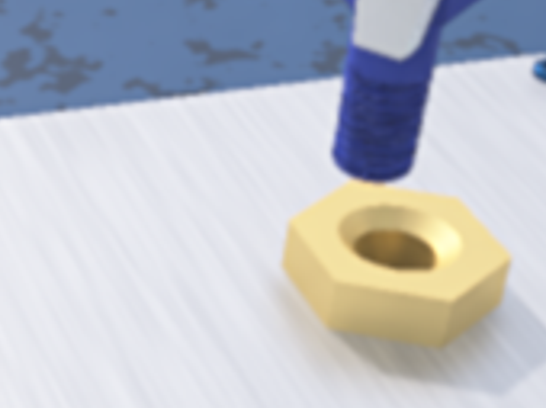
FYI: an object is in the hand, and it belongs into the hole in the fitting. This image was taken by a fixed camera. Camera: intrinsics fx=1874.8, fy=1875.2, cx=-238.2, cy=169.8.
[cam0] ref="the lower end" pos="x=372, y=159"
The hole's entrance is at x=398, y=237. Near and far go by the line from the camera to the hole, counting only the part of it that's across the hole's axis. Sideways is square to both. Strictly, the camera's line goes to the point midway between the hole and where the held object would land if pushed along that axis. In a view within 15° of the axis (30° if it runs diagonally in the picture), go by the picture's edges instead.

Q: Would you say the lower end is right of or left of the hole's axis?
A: Left
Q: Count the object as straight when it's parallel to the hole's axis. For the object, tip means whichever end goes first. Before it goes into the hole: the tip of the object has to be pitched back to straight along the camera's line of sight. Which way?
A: Toward the lens
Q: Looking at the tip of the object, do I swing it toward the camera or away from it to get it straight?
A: Toward
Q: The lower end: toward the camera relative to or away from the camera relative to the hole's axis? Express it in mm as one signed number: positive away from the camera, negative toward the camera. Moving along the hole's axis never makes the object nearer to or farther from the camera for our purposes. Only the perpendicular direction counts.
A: -10
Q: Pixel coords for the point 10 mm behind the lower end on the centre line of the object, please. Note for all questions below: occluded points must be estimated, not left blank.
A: x=387, y=77
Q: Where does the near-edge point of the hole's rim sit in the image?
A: x=394, y=260
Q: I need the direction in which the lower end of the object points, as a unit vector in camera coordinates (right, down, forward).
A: [0.07, 0.76, 0.65]
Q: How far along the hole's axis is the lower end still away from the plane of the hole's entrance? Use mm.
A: 15 mm
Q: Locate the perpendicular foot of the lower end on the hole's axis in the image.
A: x=423, y=115
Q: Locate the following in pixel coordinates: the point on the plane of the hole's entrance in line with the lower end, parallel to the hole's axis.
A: x=348, y=284
